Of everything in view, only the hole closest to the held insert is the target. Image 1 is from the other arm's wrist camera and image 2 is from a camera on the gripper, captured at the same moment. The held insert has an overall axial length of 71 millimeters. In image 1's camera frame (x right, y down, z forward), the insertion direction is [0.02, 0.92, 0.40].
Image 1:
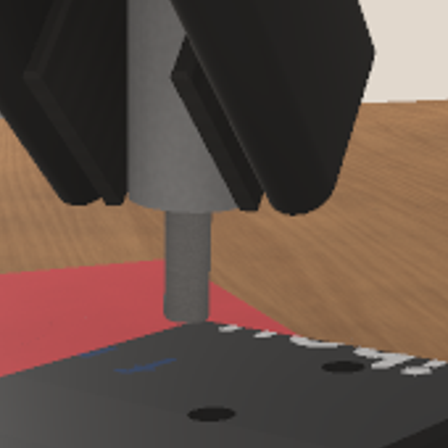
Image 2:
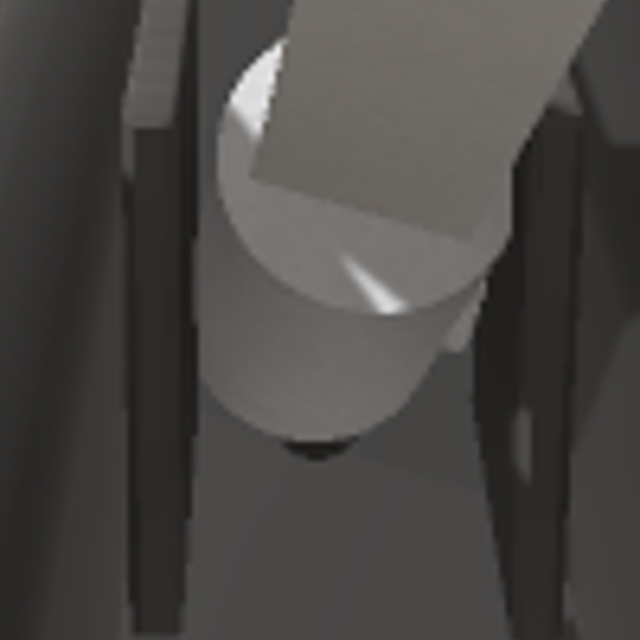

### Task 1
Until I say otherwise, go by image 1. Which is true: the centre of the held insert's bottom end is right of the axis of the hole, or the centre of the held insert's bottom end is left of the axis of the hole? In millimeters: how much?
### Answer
left, 2 mm
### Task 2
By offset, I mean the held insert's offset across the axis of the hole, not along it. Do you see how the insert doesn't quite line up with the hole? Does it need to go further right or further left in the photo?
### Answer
It needs to go further right.
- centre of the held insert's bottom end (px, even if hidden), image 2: (284, 379)
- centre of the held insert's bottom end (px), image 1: (186, 316)
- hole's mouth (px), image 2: (316, 413)
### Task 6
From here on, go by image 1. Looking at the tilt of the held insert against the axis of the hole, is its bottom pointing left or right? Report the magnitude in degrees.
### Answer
left, 4°
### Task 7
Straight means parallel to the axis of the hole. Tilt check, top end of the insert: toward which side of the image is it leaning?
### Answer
Right
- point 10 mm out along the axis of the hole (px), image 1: (208, 329)
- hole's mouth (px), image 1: (211, 414)
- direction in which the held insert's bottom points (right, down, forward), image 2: [-0.09, 0.43, 0.90]
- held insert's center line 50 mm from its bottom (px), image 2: (421, 33)
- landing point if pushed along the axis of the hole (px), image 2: (283, 435)
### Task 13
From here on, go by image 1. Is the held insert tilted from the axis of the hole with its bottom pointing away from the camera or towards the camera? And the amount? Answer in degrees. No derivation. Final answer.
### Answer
away, 5°
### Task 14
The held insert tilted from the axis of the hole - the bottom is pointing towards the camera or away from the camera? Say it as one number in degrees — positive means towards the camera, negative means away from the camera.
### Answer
-5
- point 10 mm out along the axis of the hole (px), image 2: (319, 365)
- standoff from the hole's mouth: 12 mm
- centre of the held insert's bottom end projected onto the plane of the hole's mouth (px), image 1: (190, 415)
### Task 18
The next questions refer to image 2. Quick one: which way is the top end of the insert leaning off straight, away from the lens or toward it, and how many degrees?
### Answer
Toward the lens, 2°
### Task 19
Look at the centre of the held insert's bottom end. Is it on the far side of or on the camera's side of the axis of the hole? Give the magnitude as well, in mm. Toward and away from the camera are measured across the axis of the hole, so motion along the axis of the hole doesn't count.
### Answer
camera's side, 1 mm
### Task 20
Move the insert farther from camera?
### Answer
Yes
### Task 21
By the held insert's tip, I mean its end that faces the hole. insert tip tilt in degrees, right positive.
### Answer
-5
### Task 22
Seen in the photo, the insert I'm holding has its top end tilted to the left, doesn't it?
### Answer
No
